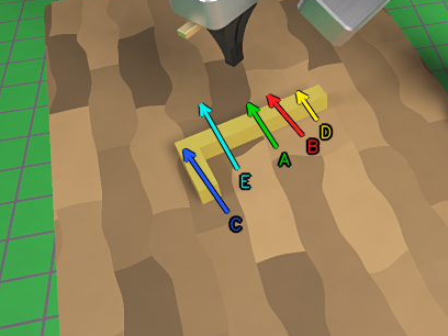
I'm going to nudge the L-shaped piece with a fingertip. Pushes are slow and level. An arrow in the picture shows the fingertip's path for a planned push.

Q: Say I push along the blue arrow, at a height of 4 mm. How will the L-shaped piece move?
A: It slides, and turns clockwise by about 35° (seen from above).
